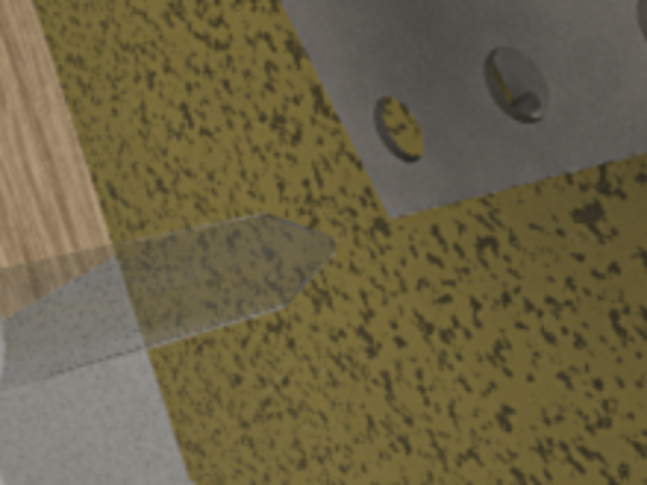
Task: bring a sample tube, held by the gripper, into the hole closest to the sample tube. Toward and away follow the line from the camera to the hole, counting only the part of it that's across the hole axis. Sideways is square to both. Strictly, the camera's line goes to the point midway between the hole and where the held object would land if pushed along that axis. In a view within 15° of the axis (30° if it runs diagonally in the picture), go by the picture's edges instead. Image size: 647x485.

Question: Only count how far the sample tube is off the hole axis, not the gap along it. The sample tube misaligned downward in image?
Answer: Yes
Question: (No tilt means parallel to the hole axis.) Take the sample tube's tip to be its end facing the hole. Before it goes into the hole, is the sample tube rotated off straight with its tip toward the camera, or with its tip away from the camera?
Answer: It's rotated with its tip away from the camera.
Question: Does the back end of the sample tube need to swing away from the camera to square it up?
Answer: Yes
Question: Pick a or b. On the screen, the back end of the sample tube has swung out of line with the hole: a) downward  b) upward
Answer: b
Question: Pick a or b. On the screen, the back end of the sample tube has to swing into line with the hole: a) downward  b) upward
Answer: a
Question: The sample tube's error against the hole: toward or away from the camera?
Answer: Toward
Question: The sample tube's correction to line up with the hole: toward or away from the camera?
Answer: Away
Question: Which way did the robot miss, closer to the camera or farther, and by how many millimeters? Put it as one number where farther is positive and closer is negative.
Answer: -1.8 mm
